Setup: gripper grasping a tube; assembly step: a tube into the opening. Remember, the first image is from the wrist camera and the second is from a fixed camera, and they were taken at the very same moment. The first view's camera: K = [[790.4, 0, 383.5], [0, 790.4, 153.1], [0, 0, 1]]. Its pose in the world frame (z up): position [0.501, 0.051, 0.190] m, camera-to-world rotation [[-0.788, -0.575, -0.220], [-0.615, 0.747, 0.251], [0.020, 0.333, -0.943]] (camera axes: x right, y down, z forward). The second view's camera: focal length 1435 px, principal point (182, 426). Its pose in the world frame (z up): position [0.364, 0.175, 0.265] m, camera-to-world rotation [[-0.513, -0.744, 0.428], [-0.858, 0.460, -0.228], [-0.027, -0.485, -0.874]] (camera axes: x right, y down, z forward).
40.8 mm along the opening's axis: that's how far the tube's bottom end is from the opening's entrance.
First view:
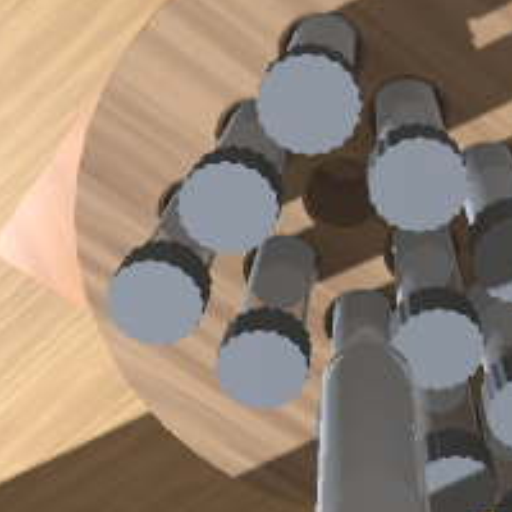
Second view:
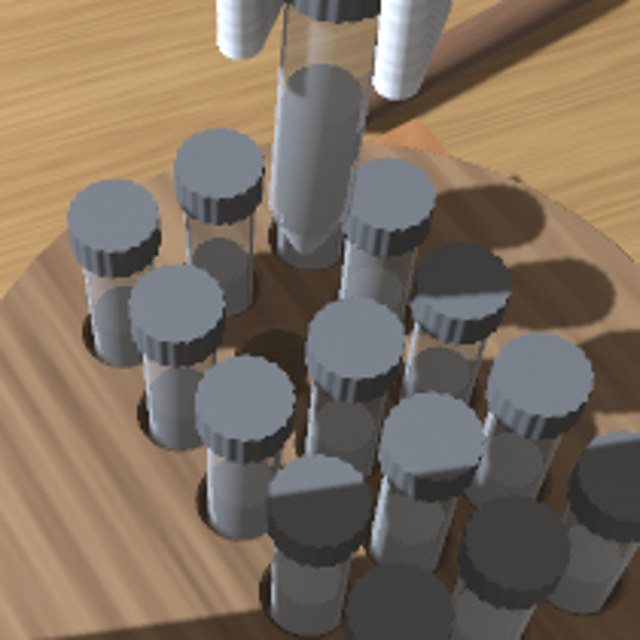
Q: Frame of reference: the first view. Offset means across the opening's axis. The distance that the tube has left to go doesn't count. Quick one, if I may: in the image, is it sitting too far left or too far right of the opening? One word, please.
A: right
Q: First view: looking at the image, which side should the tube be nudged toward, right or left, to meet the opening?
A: left
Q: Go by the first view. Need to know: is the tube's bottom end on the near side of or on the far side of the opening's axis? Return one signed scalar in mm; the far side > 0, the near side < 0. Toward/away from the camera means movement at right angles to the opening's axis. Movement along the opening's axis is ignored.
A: 4.1
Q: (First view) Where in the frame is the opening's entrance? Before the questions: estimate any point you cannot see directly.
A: (343, 195)
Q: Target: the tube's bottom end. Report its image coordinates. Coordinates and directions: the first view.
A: (365, 335)
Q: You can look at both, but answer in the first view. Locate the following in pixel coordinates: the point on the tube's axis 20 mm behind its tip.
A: (369, 429)
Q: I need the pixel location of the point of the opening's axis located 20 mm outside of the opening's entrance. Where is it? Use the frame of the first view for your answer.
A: (340, 242)
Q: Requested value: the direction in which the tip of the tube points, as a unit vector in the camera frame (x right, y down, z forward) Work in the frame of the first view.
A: [-0.05, -0.33, 0.94]
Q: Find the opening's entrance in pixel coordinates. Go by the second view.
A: (278, 360)
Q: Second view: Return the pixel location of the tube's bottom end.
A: (304, 246)
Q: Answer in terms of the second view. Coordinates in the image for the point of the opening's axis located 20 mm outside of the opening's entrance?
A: (282, 295)
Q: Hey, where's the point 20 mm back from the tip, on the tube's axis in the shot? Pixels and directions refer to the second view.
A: (315, 158)
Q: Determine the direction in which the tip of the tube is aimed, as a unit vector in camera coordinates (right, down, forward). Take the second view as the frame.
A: [0.00, 0.48, 0.88]
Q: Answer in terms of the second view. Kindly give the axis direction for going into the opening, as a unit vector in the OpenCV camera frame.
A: [0.03, 0.48, 0.87]
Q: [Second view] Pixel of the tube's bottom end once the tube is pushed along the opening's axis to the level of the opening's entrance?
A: (293, 388)
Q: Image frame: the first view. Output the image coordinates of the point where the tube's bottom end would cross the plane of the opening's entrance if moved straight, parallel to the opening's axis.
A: (366, 216)
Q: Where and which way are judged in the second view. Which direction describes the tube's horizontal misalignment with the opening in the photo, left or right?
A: Right
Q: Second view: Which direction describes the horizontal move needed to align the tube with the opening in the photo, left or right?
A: Left
